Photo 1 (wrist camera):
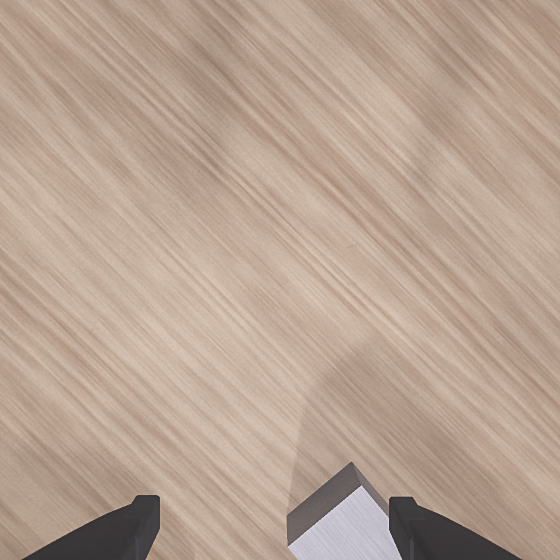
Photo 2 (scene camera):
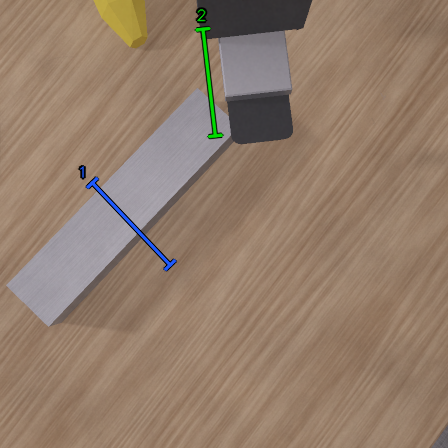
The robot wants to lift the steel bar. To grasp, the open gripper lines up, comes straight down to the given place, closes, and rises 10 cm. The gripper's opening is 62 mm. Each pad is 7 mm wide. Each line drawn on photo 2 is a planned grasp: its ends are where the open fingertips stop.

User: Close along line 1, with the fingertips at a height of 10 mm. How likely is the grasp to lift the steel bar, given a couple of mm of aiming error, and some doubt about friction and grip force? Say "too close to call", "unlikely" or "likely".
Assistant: likely
